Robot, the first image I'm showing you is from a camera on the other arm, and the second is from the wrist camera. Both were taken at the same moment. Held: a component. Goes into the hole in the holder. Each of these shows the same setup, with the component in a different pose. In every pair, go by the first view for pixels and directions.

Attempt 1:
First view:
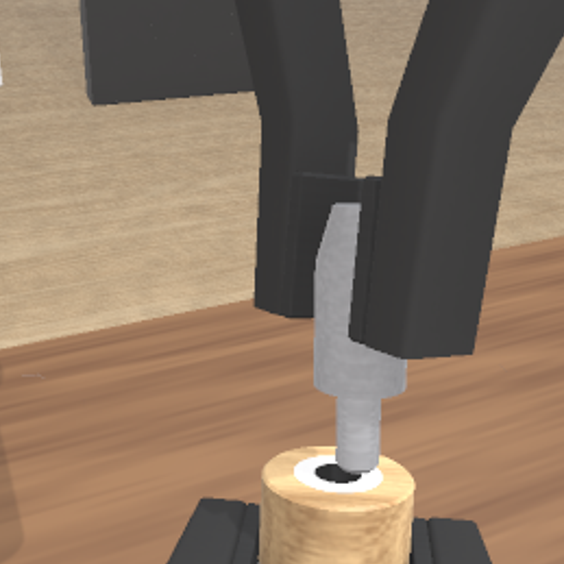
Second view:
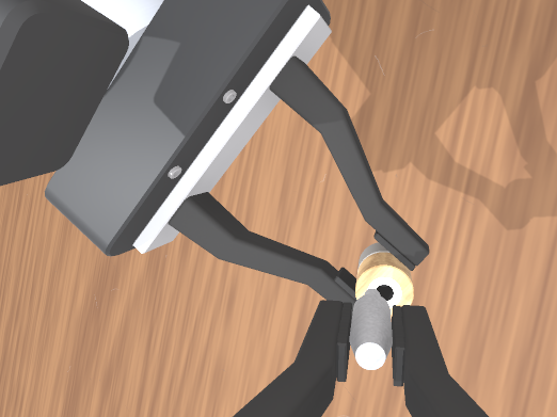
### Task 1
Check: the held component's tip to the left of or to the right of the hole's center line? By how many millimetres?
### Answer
2.4 mm right
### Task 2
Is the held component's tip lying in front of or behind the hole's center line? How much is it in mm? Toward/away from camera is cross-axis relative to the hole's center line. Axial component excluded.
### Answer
3.3 mm in front
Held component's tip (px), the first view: (357, 467)

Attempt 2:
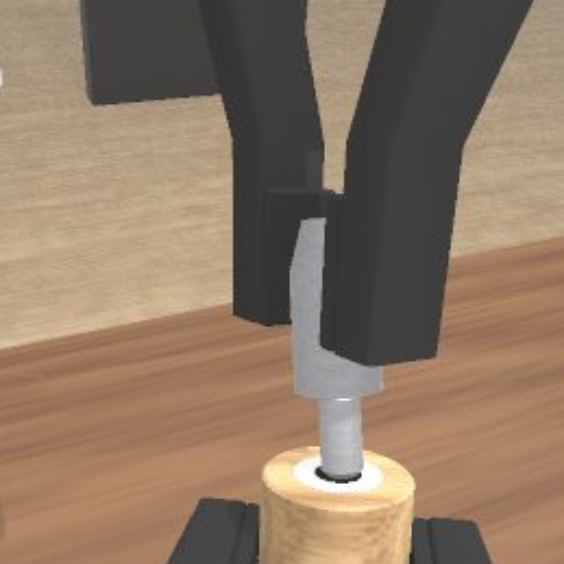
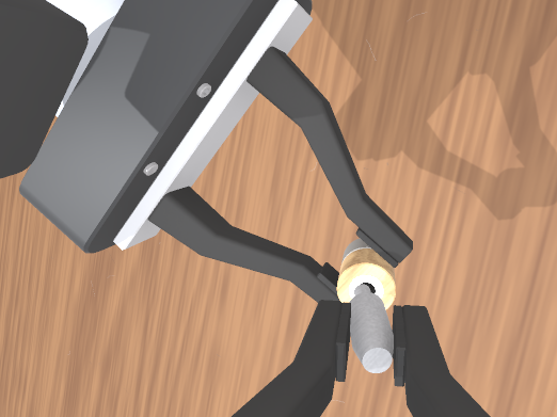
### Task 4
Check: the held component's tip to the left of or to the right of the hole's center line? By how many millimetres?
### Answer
0.6 mm right
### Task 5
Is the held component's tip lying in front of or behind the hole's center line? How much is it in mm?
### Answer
1.3 mm in front
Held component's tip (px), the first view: (342, 474)
